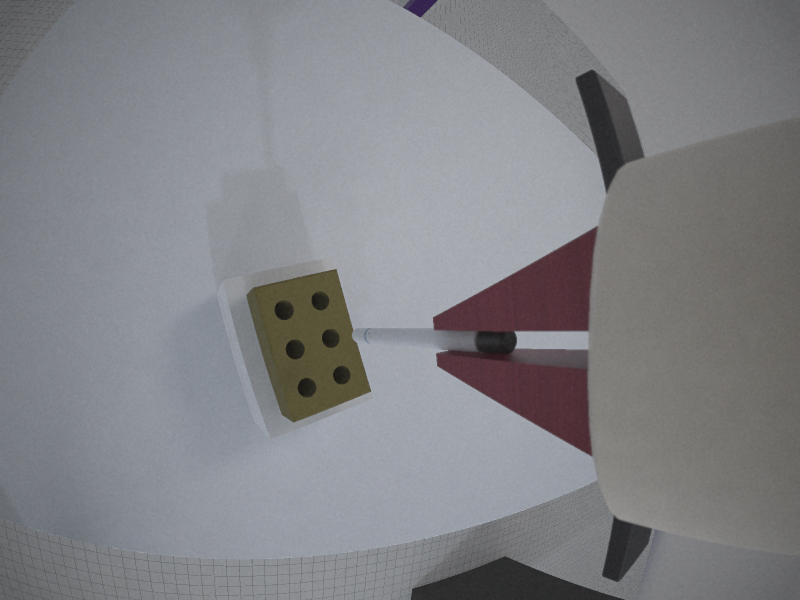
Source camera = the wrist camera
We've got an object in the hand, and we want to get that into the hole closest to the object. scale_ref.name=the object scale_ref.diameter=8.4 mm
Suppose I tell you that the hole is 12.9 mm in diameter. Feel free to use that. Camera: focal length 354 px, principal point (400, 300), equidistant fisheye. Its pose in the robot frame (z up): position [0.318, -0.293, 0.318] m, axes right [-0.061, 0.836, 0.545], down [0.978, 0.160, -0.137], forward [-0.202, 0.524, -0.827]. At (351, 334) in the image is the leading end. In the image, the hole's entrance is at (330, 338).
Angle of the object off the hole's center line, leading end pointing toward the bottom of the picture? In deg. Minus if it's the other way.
-4
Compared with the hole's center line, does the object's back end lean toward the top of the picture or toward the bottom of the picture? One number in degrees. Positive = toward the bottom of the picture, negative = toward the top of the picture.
4
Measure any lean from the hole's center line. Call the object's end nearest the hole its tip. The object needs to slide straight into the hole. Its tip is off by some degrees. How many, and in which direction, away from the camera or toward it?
2 degrees, away from the camera.
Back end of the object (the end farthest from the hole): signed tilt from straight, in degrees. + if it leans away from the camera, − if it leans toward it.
-2°
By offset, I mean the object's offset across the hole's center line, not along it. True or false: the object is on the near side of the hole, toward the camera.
False
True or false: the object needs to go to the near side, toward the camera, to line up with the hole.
True
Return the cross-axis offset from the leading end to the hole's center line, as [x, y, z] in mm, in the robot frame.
[1.0, -1.5, 0.0]
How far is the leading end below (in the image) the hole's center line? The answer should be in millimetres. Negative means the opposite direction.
-1
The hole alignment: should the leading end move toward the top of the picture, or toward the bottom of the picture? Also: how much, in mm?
1 mm down
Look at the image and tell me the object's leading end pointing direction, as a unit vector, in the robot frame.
[-0.07, 0.03, -1.00]
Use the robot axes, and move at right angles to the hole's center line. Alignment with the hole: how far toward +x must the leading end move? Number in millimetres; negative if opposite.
1
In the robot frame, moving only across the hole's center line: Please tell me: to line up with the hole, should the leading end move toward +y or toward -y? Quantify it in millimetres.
1 mm -y
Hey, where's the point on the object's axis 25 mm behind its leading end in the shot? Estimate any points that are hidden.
(370, 335)
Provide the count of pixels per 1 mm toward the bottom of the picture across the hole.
1.5
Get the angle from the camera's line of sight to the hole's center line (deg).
22
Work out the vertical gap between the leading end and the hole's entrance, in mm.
29
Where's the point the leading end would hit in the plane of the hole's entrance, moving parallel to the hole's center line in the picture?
(333, 337)
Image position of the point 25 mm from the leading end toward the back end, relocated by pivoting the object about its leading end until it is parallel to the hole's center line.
(371, 332)
